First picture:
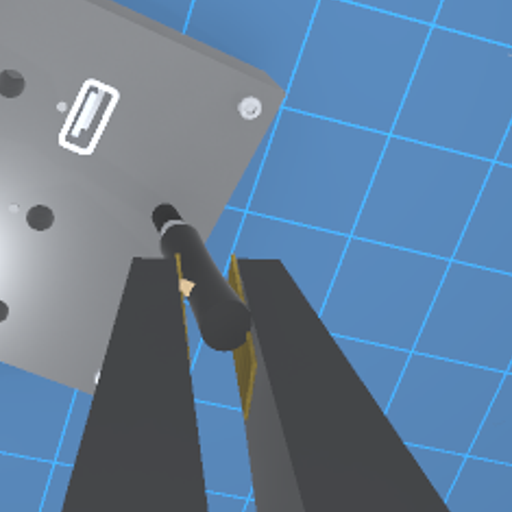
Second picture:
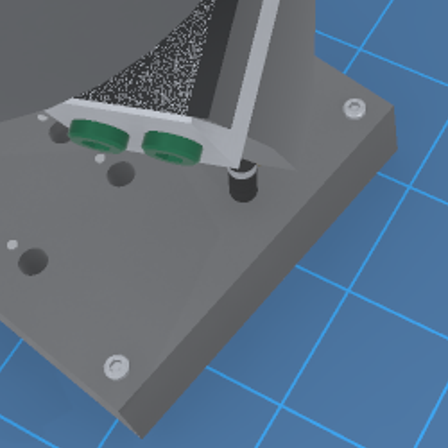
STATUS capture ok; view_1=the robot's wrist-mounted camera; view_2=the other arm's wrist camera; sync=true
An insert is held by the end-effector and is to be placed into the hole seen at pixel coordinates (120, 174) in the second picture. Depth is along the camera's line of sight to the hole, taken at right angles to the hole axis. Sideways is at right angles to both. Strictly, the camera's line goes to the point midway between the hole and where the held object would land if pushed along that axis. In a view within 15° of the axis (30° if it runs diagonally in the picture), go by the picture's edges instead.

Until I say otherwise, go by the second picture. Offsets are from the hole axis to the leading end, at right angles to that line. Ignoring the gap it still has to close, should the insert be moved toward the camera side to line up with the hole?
No

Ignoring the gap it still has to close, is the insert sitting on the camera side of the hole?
Yes

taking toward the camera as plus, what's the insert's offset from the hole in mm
+15 mm

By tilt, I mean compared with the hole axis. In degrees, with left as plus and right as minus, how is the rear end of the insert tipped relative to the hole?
-8°

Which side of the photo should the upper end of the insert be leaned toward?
The left.

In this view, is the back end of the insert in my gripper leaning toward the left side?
No

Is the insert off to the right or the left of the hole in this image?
The right

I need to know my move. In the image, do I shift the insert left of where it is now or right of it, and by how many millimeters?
Left of it, 20 mm

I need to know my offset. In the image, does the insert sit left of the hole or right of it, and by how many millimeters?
Right of it, 20 mm
